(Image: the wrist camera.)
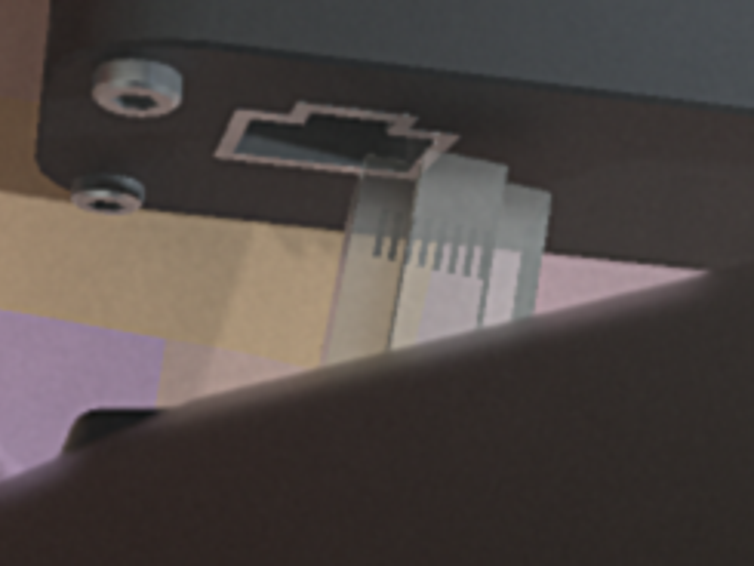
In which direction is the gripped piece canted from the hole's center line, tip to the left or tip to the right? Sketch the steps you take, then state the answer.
Tip at (448, 192)
10 mm back along its center line: (423, 336)
If it were straight, that would be at (442, 345)
The difference has a component of 20.3 px to the left
At about 16.31 px/mm, that's 20.3 / 16.31 = 1.2 mm
Its back end leans asin(1.2 / 10) = 7° that way, so its tip points to the right
Final answer: right

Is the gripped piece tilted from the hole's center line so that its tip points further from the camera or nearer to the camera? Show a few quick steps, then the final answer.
If it were straight, the gripped piece would be seen about 72° from end-on
It's seen about 64° from end-on
Its back end leans 72 - 64 = 8° nearer to the camera, so its tip points further from the camera
Final answer: further

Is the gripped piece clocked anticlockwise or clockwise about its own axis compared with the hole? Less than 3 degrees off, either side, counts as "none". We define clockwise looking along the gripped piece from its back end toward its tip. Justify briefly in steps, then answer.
Across its tip, its midline runs from (359, 173) to (537, 211)
Matched to the hole, that would run from (361, 169) to (534, 215)
So it's rolled about 7° anticlockwise
Final answer: anticlockwise
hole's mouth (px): (331, 146)
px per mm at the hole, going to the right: 15.5
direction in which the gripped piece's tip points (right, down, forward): [0.21, -0.92, 0.32]
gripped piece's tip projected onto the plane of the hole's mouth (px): (450, 151)
